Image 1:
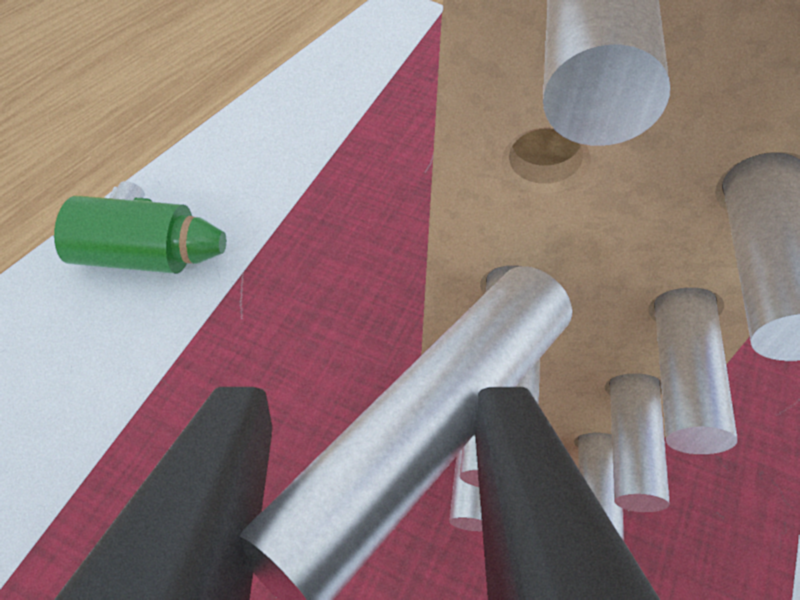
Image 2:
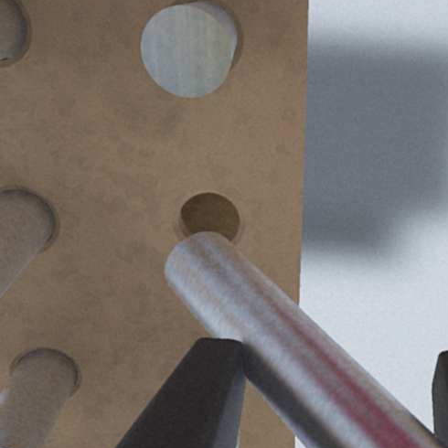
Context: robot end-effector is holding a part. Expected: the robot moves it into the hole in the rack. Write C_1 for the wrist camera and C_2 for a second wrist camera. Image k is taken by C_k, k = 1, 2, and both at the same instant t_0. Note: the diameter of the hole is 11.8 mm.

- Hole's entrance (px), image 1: (545, 162)
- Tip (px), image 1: (535, 300)
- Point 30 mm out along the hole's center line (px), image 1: (539, 314)
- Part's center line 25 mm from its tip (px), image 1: (430, 412)
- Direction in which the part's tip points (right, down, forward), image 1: [0.62, -0.54, 0.56]
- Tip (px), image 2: (199, 264)
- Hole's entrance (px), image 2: (209, 223)
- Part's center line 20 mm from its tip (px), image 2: (267, 335)
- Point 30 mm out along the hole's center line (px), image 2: (196, 292)
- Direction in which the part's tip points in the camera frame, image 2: [-0.63, -0.48, 0.61]
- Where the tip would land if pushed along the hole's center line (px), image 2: (210, 209)
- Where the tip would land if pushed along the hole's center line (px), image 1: (540, 174)

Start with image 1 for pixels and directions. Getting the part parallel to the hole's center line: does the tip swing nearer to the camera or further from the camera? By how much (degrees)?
14 degrees nearer

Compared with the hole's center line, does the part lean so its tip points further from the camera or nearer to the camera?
Further

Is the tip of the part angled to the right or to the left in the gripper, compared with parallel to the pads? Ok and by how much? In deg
39 degrees right

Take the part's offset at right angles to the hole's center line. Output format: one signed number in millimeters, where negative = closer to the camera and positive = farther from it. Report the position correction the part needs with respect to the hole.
-2.7

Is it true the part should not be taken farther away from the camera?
Yes
